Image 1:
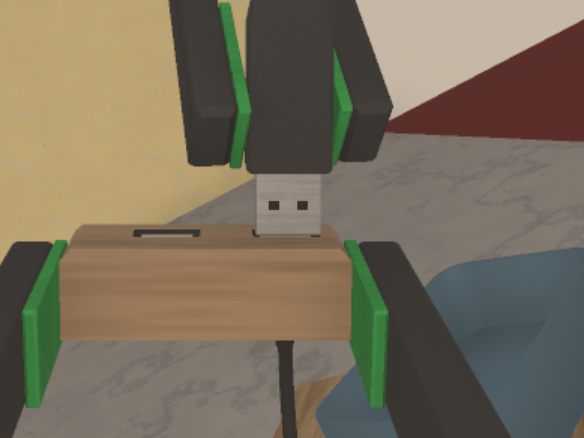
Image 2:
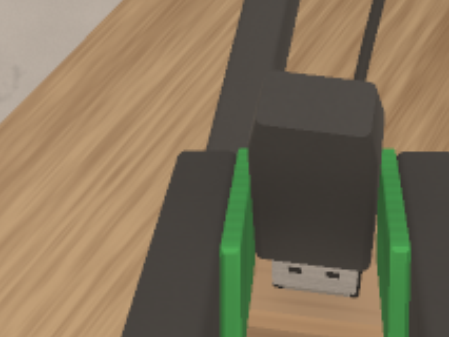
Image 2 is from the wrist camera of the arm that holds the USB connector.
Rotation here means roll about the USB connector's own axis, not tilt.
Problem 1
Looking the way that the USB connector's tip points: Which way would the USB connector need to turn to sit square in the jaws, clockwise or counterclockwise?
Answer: counterclockwise
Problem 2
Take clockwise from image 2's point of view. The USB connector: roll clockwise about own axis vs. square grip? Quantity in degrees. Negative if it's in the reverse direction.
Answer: 8
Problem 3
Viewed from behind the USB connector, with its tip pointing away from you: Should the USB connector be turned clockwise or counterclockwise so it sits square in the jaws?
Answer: counterclockwise
